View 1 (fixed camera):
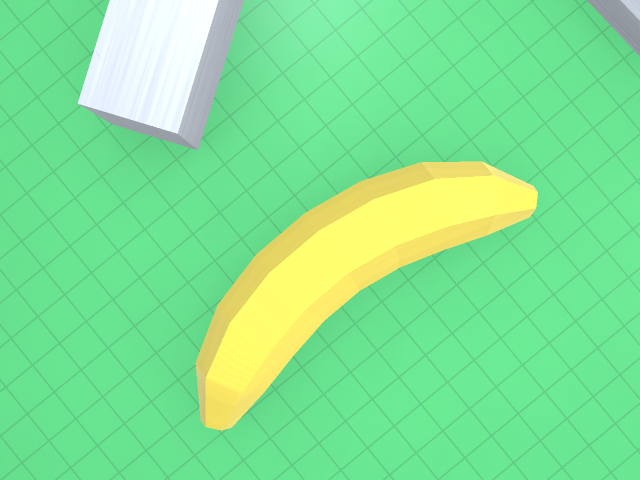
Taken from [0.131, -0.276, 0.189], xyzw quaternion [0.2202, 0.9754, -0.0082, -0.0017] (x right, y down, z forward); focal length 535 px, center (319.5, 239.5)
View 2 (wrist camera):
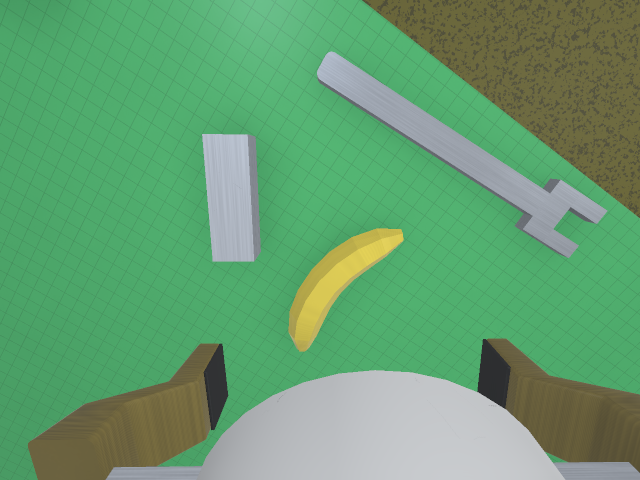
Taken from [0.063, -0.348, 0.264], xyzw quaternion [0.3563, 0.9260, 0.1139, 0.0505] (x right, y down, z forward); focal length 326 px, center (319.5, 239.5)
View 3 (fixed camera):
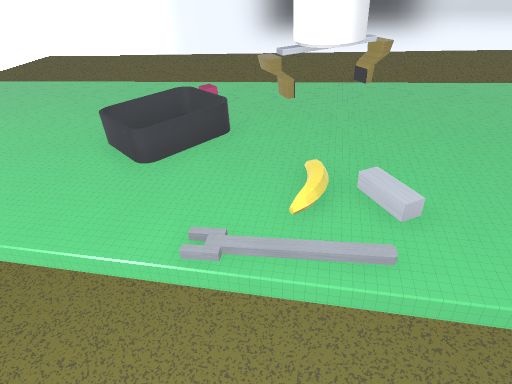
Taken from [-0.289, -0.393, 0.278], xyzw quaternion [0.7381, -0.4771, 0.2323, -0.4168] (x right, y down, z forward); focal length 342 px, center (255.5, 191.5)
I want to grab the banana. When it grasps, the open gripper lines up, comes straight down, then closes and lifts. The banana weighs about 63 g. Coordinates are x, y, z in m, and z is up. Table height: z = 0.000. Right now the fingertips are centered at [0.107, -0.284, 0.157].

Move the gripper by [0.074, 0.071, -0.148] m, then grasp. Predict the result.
The fingers miss it, and close on air.

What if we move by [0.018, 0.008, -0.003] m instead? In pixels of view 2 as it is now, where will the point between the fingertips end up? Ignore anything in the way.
[330, 402]

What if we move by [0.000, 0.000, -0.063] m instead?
[342, 297]

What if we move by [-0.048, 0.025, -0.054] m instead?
[443, 281]

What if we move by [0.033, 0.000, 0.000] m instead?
[288, 416]

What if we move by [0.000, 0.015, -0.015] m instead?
[372, 369]

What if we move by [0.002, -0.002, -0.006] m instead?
[344, 357]

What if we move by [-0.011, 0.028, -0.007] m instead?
[415, 386]

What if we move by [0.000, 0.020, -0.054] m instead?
[367, 329]
